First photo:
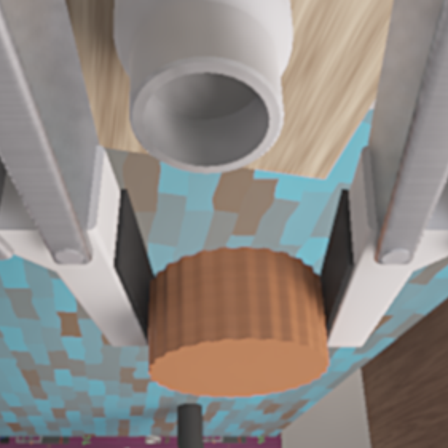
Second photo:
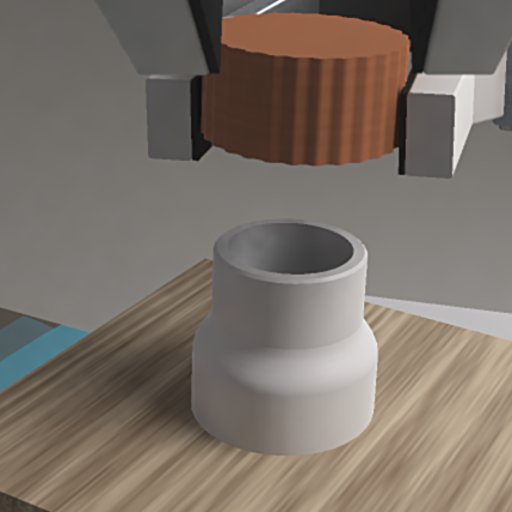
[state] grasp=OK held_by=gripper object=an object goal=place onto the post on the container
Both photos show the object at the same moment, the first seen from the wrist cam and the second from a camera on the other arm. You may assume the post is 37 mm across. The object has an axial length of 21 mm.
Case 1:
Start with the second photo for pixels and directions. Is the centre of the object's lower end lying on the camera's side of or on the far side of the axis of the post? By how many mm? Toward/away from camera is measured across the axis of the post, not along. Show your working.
The second photo: leading end at (302,132), post at (290,247)
The first photo: leading end at (235,291), post at (207,124)
Let g be the gap along the axis, d the offset away from the second photo's camera, and s the offset to the right in the second photo
s ≈ 1.2 mm
In the second photo it looks 24.2 mm out along the axis: 0.92 g + 0.4 d = 24.2
In the first photo it looks 38.7 mm out along the axis: 0.73 g - 0.67 d - 0.16 s = 38.7
Solving: g = 35.0 mm, d = -19.9 mm
Final answer: Camera's side, 19.9 mm
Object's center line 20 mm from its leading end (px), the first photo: (238,366)
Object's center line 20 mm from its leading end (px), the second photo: (306,40)
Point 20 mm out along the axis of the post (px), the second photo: (295,168)
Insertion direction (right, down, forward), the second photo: [-0.06, 0.96, 0.27]
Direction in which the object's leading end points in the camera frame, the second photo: [-0.06, 0.96, 0.27]
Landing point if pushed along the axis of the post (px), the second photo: (294,283)
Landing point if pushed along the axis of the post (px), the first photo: (229,176)
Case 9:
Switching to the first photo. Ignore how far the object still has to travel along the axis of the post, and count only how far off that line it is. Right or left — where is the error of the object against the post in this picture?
Right
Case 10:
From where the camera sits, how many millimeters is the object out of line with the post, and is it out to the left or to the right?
5.3 mm, to the right
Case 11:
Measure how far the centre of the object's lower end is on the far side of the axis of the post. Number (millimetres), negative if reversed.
+19.3
